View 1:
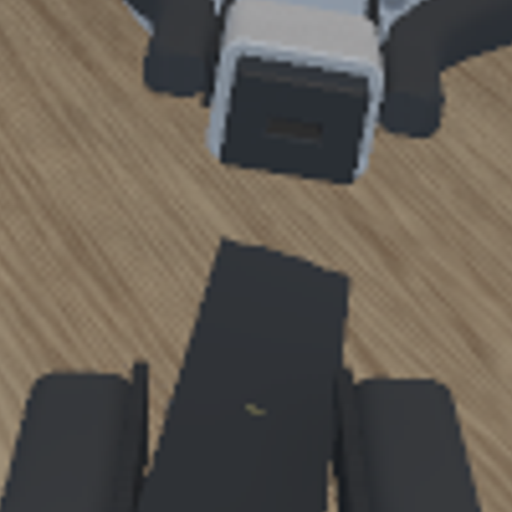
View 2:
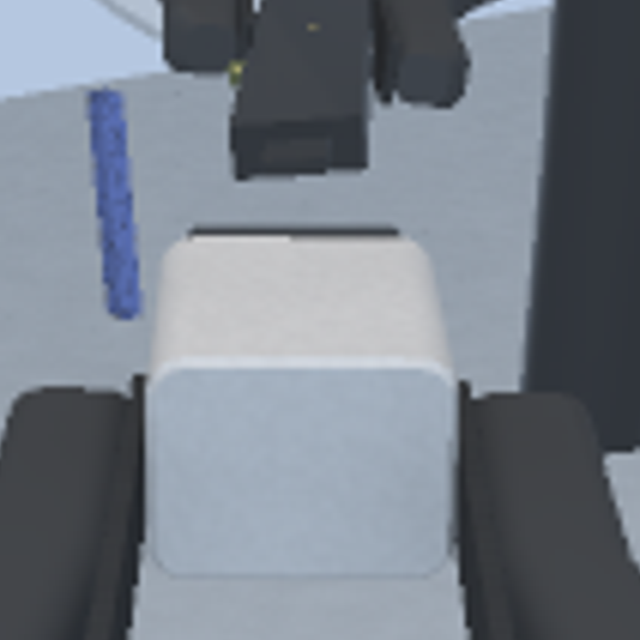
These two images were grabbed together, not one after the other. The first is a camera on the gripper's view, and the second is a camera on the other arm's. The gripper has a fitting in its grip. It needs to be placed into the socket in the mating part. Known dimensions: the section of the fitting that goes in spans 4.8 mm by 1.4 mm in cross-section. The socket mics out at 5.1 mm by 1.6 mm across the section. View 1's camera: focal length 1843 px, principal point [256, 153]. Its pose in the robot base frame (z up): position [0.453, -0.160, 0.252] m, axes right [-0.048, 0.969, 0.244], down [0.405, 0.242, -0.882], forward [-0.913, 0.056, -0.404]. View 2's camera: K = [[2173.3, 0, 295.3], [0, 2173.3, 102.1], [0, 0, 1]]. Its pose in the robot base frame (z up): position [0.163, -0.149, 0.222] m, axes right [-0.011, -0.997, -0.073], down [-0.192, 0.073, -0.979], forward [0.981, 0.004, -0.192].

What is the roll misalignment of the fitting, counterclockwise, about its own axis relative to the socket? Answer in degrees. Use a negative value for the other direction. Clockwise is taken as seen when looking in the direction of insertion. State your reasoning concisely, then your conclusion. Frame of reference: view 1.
Across its tip, its midline runs from [253, 251] to [311, 269]
Matched to the socket, that would run from [252, 254] to [312, 266]
So it's rolled about 7° clockwise
Answer: -7

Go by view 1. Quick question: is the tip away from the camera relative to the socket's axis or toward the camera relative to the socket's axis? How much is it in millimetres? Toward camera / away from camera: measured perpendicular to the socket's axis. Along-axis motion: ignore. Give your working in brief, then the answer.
View 1: tip at [282, 260], socket at [294, 129]
View 2: tip at [294, 168], socket at [294, 297]
Let g be the gap along the axis, d the offset away from view 1's camera, and s the offset to the right in view 1
s ≈ -0.8 mm
In view 1 it looks 10.4 mm out along the axis: 0.3 g + 0.95 d + 0.01 s = 10.4
In view 2 it looks 9.7 mm out along the axis: 0.38 g - 0.91 d + 0.19 s = 9.7
Solving: g = 29.7 mm, d = 1.6 mm
Answer: away, 1.6 mm

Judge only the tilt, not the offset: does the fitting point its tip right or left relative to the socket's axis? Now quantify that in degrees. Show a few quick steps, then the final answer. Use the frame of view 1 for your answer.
Tip at [282, 260]
30 mm back along its center line: [248, 425]
If it were straight, that would be at [278, 432]
The difference has a component of 30.5 px left
At about 15.64 px/mm, that's 30.5 / 15.64 = 2.0 mm
Its tail end leans asin(2.0 / 30) = 4° that way, so its tip points right
Answer: right, 4°
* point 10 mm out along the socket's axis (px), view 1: [294, 162]
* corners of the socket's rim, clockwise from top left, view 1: [269, 116], [322, 125], [319, 142], [266, 133]
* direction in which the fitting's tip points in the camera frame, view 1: [0.09, -0.30, 0.95]
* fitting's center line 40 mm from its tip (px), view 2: [315, 29]
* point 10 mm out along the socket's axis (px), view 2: [291, 240]
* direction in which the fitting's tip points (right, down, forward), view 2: [-0.05, 0.29, -0.95]
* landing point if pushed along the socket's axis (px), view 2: [303, 322]
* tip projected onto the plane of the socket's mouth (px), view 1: [285, 145]
